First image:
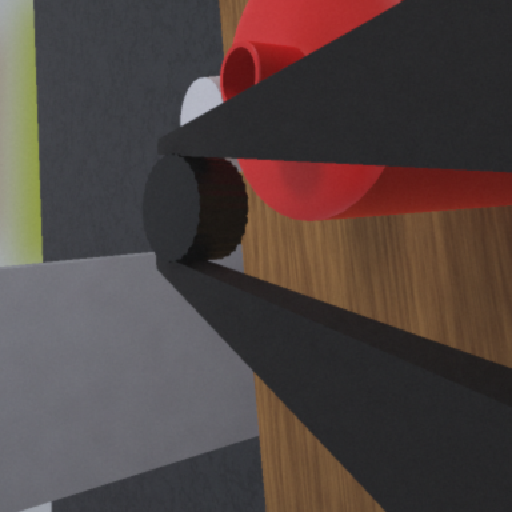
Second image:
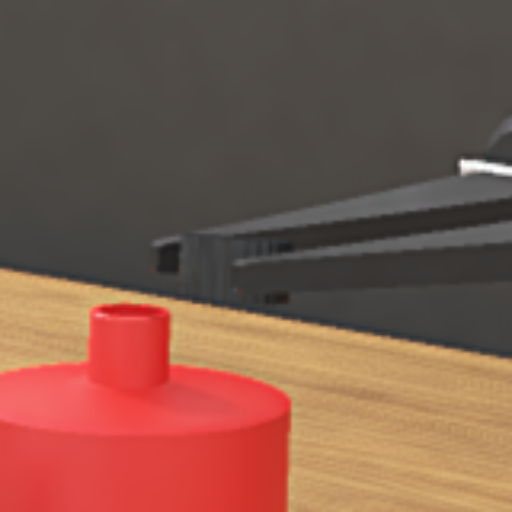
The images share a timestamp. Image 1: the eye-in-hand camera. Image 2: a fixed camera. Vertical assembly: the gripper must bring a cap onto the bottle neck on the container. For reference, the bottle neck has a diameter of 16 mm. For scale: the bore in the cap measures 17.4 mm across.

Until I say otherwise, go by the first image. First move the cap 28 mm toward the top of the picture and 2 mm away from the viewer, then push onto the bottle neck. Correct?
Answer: Not yet. Tilt the cap's tail end 4° toward the bottom of the picture and 6° away from the viewer, pivoting on its leading end. Then make that move, and slide it straight on.
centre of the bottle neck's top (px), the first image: (238,77)
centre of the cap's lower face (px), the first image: (216,207)
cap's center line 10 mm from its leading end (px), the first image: (175,207)
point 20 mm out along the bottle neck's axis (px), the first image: (154,70)
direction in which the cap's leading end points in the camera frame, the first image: [0.80, 0.07, 0.60]
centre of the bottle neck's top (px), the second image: (130,310)
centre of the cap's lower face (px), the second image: (232,299)
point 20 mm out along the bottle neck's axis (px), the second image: (134,208)
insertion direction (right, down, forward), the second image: [-0.04, 1.00, 0.01]
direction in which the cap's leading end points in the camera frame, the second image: [-0.07, 0.99, -0.11]
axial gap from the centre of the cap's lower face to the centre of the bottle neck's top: 6 mm
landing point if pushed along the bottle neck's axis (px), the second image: (231,333)
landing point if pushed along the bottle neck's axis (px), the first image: (241,206)
